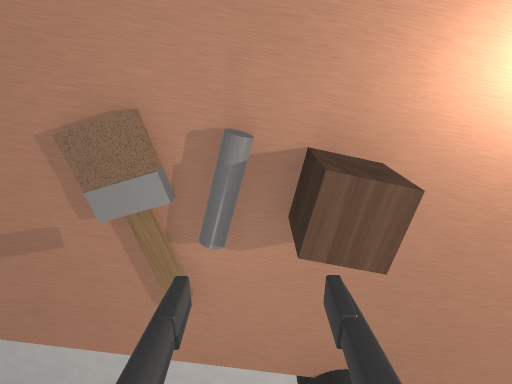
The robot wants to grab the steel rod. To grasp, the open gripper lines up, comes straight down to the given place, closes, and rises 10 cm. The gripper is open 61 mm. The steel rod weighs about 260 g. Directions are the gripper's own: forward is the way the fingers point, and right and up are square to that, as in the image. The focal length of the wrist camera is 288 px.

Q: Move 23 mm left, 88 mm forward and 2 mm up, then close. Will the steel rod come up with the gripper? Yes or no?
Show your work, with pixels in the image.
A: Open fingertips: (184, 207) and (267, 206)
Their height above the table: 18 mm
Way in: clear.
The fingers overlap it by 3 mm from their tips.
They meet a corner or a slope.
That's too steep for friction to hold.
Answer: No

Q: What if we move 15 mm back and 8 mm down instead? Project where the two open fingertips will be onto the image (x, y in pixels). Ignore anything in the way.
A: (185, 330) and (330, 329)

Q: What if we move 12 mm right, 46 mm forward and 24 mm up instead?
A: (224, 202) and (330, 201)

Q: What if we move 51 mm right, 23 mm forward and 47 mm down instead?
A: (292, 328) and (396, 327)

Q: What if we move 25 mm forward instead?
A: (200, 258) and (313, 257)

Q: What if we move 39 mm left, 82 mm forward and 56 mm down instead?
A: (169, 277) and (246, 277)

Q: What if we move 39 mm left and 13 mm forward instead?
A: (118, 273) and (240, 272)
